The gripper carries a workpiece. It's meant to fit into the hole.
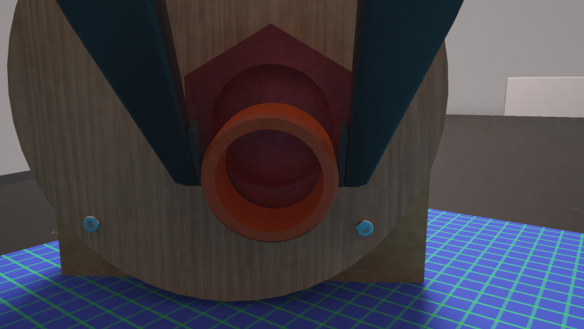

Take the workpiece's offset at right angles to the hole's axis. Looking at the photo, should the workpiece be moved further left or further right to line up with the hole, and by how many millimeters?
Further left, 0.8 mm

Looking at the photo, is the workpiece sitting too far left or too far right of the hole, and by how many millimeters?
Too far right, 0.8 mm

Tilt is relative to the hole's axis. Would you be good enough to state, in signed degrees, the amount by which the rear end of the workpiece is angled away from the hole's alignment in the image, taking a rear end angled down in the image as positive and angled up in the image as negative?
+8°

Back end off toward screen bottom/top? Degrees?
Toward screen bottom, 8°

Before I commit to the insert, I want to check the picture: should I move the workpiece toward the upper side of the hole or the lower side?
Move it toward the upper side in the picture.
